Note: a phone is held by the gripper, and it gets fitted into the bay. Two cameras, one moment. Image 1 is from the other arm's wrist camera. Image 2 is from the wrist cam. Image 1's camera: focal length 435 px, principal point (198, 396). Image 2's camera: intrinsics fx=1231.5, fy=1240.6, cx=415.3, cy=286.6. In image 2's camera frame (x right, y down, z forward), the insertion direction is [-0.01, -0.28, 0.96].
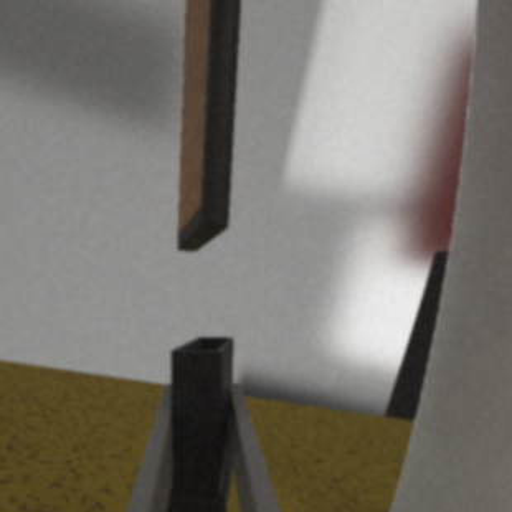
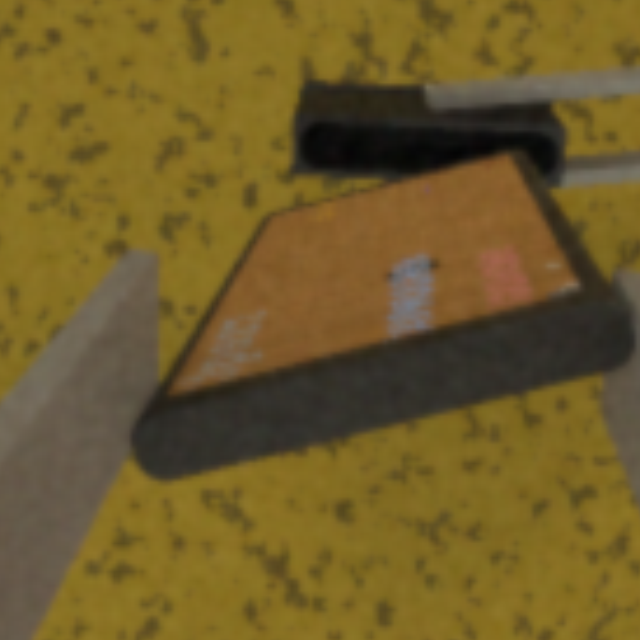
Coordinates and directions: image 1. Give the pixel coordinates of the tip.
(198, 241)

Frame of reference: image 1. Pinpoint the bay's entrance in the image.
(208, 342)

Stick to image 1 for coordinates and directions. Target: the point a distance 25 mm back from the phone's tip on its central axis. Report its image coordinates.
(202, 150)

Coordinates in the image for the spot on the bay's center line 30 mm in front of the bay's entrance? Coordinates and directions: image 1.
(209, 236)

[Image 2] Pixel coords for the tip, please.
(395, 200)

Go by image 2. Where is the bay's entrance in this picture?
(428, 151)

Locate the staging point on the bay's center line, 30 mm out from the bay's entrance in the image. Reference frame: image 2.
(432, 180)

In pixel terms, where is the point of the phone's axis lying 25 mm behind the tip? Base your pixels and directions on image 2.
(393, 228)

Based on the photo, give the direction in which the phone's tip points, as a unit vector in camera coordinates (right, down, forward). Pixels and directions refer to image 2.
[0.00, -0.24, 0.97]

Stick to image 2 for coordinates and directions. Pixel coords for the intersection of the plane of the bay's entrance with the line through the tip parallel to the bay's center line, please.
(396, 168)

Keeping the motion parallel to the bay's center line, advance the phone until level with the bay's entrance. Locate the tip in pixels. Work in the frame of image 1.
(198, 341)

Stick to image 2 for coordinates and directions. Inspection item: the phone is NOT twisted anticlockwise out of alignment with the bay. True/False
False

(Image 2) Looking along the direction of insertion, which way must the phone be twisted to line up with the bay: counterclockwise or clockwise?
clockwise

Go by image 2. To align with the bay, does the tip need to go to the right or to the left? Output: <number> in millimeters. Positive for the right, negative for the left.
6.6

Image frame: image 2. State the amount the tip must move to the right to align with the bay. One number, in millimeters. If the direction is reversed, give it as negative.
6.6

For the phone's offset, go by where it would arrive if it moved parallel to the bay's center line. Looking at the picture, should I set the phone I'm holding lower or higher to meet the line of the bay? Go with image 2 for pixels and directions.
higher

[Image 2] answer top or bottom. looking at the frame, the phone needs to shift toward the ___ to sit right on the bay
top

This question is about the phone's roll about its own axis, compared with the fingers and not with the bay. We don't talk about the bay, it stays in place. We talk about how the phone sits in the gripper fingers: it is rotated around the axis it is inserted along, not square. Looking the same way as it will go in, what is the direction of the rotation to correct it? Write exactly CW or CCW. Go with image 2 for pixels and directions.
CW

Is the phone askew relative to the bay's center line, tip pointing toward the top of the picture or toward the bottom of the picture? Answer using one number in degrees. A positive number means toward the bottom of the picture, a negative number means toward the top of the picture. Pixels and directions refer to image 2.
2

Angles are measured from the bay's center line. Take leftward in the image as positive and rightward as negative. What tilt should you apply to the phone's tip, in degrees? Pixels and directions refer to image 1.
-2°

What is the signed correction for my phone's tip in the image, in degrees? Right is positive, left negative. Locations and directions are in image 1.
2°

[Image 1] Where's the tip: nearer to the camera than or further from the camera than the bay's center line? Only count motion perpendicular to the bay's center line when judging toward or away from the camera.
Further

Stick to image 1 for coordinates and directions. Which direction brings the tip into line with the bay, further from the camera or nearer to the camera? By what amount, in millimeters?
6.8 mm nearer
